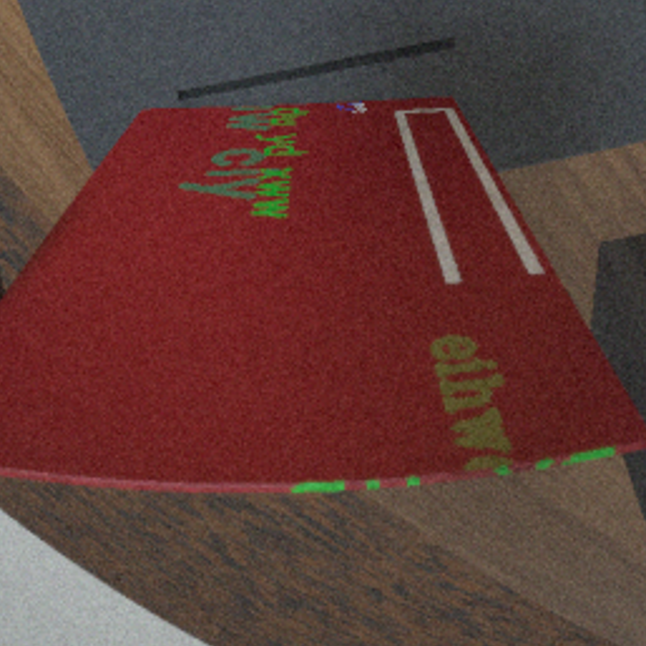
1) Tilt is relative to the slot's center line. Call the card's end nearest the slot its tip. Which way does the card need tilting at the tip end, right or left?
Right
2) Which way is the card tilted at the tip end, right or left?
Left
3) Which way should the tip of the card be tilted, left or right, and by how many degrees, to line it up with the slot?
Right, 3 degrees
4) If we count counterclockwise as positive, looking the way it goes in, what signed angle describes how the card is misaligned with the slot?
-12°
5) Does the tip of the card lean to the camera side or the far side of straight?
It leans to the far side, by 14°.
